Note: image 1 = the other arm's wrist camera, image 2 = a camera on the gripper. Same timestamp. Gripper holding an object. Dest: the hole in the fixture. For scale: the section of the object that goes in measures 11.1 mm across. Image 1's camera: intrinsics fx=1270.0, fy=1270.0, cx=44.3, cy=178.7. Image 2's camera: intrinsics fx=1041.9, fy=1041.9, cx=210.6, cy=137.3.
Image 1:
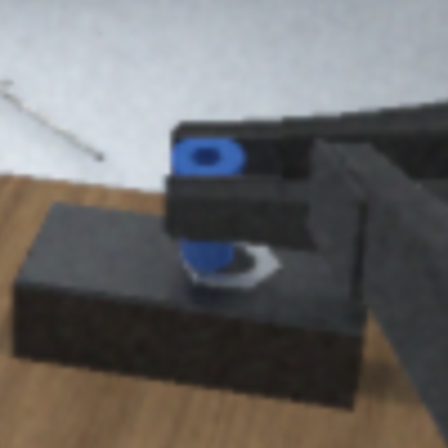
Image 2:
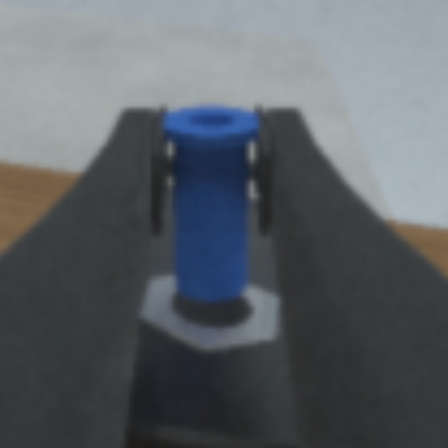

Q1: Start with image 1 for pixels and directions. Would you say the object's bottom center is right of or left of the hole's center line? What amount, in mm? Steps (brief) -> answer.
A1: Bottom at (207, 253), hole at (229, 258)
Gap along the axis ≈ 0.9 mm
Pushed straight in, it lands at (207, 257)
Its miss has a component of 21.8 px left
Scale that way ≈ 4.65 px/mm
Offset = 21.8 / 4.65 = 4.7 mm
So: 4.7 mm left

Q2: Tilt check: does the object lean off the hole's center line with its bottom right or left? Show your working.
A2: Bottom at (207, 253)
20 mm back along its center line: (206, 179)
If it were straight, that would be at (213, 173)
The difference has a component of 6.4 px left
At about 4.84 px/mm, that's 6.4 / 4.84 = 1.3 mm
Its upper end leans asin(1.3 / 20) = 4° that way, so its bottom points right
So: right

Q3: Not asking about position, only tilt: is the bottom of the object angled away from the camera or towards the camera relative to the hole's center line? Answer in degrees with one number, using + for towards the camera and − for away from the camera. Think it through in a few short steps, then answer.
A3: If it were straight, the object would be seen about 58° from end-on
It's seen about 51° from end-on
Its upper end leans 58 - 51 = 7° towards the camera, so its bottom points away from the camera
So: -7
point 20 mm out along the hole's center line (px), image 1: (236, 178)
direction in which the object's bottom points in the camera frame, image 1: [0.09, 0.81, 0.58]
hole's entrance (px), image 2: (211, 305)
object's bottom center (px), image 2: (211, 284)
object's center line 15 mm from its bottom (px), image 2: (211, 190)
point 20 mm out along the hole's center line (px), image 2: (228, 181)
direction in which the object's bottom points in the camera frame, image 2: [0.00, 0.96, 0.29]
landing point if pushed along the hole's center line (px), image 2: (210, 289)
